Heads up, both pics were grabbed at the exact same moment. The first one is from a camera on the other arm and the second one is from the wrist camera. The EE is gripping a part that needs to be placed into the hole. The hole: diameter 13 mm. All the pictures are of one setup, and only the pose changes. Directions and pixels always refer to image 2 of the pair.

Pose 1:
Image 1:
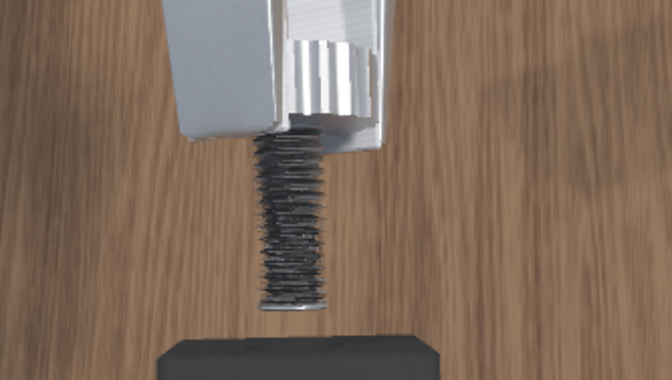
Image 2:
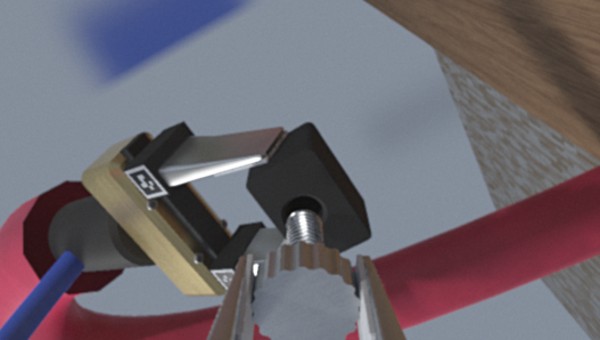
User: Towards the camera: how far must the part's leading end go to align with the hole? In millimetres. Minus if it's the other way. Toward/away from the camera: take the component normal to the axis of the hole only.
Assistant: 0
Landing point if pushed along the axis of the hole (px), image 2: (304, 214)
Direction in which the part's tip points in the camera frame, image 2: [0.04, -0.44, 0.90]

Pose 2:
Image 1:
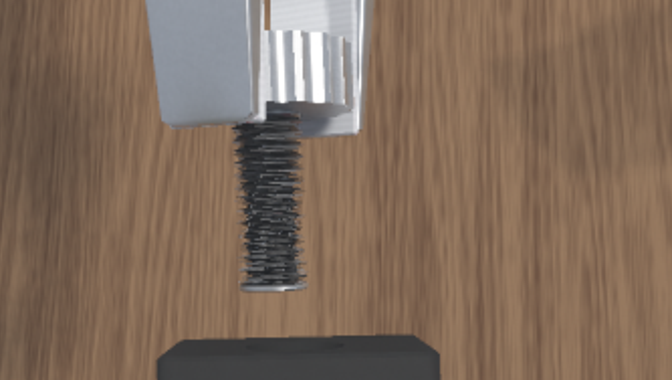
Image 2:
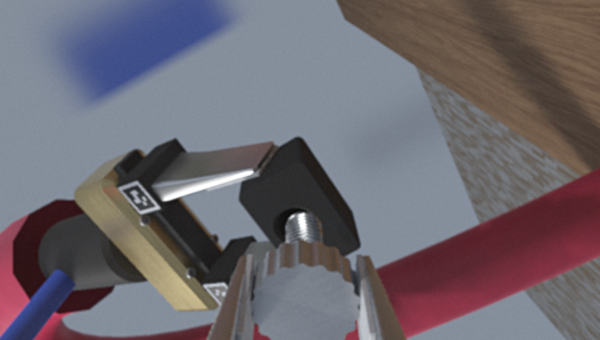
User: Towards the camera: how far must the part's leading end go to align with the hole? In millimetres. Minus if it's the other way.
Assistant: -5
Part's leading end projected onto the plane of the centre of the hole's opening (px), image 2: (302, 212)
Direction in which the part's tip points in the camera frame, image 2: [0.04, -0.41, 0.91]

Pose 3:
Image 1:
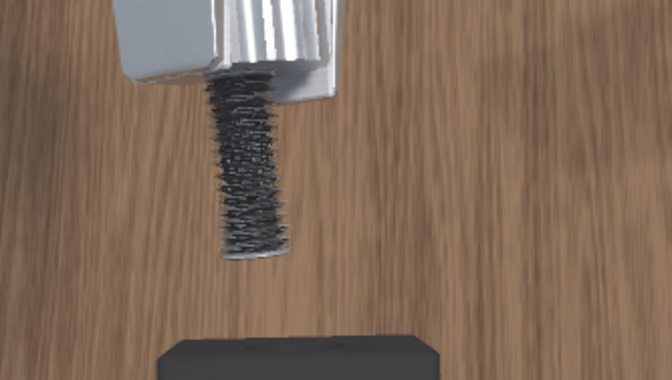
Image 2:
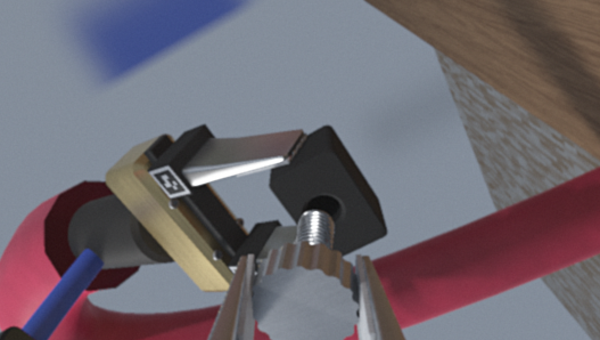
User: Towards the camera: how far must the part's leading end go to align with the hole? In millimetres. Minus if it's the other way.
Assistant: -5
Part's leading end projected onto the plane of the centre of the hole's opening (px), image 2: (315, 201)
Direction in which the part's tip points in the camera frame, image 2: [0.16, -0.44, 0.88]

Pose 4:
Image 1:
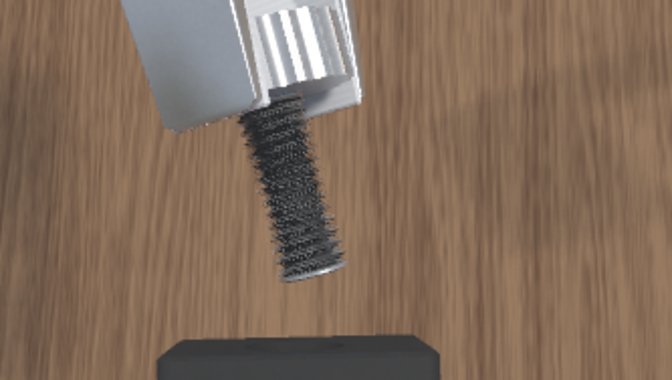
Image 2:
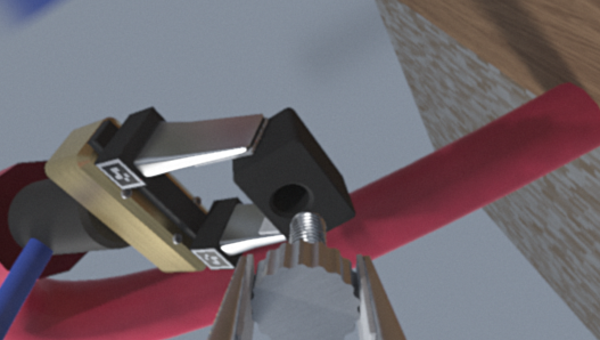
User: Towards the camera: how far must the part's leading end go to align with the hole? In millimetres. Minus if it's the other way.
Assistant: 2
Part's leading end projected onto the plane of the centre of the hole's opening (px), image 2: (303, 204)
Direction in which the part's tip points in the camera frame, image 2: [0.08, -0.42, 0.90]

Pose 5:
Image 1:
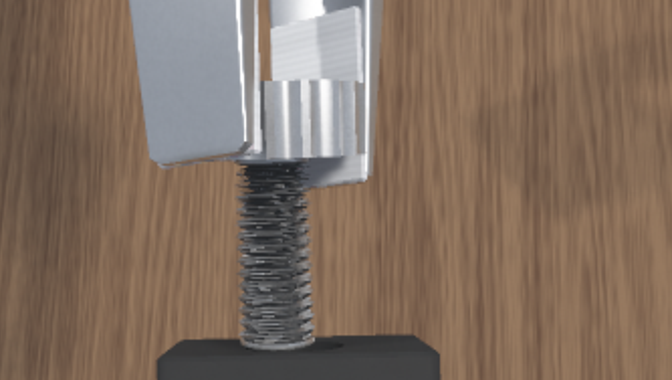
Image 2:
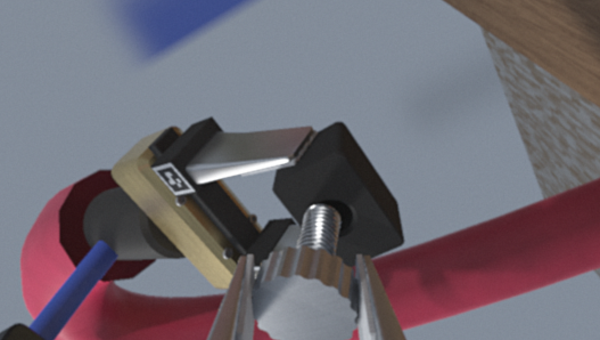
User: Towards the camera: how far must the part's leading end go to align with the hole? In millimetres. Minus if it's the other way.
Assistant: -1
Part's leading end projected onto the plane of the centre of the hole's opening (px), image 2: (322, 216)
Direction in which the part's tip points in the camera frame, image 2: [0.22, -0.54, 0.81]
